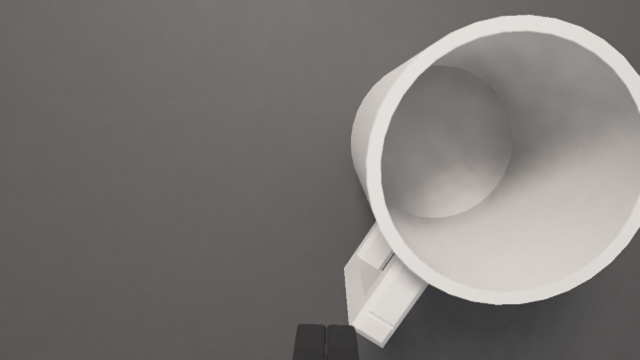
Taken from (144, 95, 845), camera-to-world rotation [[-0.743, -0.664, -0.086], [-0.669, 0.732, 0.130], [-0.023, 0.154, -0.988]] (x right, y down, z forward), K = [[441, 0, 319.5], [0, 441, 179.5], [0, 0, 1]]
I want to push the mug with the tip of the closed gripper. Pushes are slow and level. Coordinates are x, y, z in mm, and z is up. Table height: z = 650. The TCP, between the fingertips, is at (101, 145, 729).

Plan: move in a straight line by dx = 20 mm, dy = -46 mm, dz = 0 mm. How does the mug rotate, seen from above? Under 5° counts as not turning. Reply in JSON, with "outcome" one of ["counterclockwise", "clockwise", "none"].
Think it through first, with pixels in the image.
The push goes from (326, 346) to (387, 180).
In the image, it goes mostly up.
The center of mass is at (447, 164). Projected to the push's height, it's at (489, 184).
The push's line passes left of the center of mass.
Pushing up, left of the center of mass, turns it clockwise.
Answer: {"outcome": "clockwise"}

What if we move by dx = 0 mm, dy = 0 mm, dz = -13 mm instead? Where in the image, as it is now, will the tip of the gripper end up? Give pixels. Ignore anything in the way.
(326, 324)

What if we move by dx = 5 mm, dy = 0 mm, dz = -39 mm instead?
(317, 282)

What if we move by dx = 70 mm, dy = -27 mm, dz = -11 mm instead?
(208, 108)
